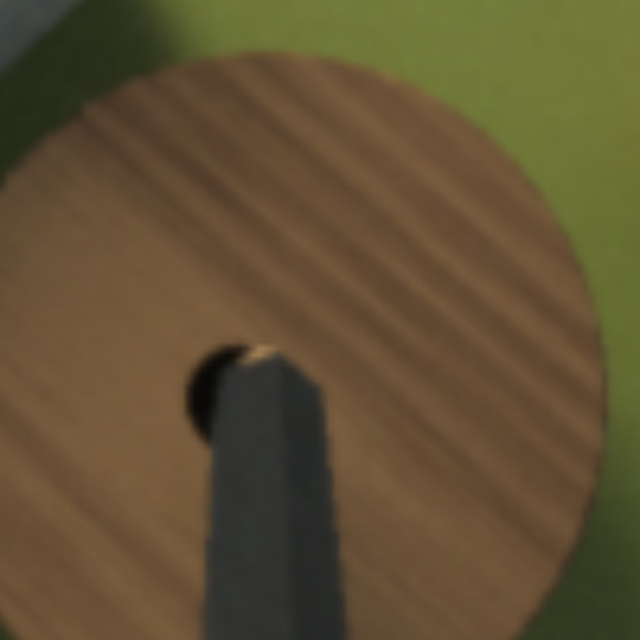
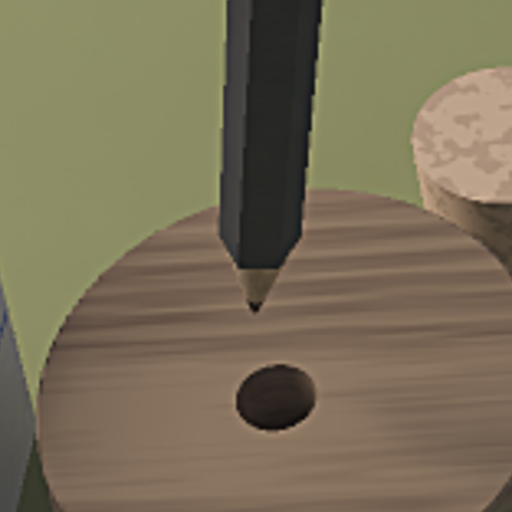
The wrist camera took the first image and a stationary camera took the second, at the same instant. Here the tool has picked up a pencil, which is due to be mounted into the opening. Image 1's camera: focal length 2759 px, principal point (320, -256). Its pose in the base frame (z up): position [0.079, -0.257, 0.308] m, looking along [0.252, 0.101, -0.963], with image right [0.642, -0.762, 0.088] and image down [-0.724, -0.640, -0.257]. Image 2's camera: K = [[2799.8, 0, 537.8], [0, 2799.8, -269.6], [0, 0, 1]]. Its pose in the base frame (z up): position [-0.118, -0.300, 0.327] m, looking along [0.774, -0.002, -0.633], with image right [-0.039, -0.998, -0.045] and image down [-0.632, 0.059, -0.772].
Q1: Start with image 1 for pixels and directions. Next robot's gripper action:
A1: Swing the pencil's back end 3° to the right and 17° toward the top of the picture, pivoting on its leading end. Move the pencil 0.0016 m to the left and 0.0043 m toward the bottom of the picture. Then guide it straight in.
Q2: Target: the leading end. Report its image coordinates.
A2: (265, 345)
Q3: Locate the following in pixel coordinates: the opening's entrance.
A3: (239, 399)
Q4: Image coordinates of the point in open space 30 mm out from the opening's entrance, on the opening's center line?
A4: (261, 388)
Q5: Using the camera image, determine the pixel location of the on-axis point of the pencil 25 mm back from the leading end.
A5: (267, 425)
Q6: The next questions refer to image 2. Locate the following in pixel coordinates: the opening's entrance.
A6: (276, 397)
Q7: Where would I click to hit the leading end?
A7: (255, 309)
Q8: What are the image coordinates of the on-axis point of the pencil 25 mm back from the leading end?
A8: (261, 216)
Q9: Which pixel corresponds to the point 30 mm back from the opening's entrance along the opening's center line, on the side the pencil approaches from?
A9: (249, 234)
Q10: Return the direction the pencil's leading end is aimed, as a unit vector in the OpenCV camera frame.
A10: [-0.11, 0.58, 0.80]
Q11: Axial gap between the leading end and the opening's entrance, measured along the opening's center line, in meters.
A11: 0.0114 m
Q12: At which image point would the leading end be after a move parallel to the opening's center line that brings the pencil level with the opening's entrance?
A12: (265, 369)
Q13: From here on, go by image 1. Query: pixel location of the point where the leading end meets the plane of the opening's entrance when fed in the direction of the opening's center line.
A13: (257, 351)
